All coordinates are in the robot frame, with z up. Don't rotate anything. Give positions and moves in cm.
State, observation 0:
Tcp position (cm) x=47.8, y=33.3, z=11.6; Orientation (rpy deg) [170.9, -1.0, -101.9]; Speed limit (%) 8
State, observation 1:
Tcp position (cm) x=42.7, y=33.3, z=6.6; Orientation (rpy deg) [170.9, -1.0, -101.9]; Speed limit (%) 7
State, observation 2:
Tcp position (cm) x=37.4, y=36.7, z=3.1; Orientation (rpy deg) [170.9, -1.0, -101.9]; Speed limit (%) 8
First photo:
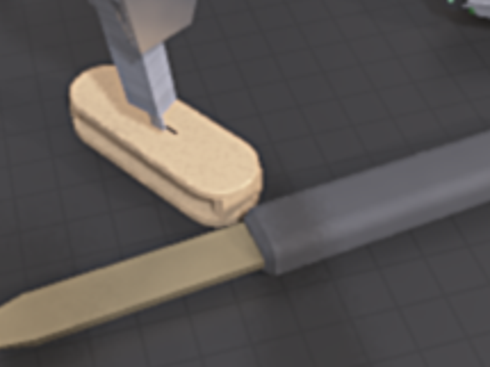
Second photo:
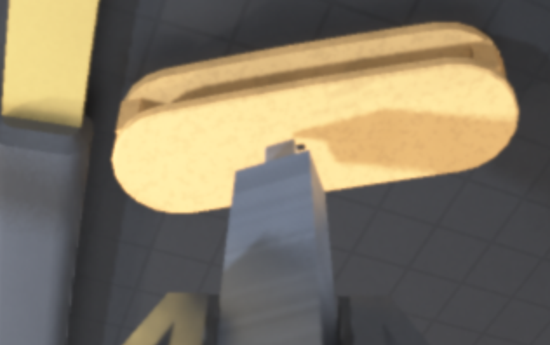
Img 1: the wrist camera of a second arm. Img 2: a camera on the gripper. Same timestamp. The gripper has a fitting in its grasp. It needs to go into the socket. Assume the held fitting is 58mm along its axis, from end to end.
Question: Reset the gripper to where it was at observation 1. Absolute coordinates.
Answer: x=42.7, y=33.3, z=6.6

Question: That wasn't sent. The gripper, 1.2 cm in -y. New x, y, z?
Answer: x=37.4, y=35.5, z=3.1
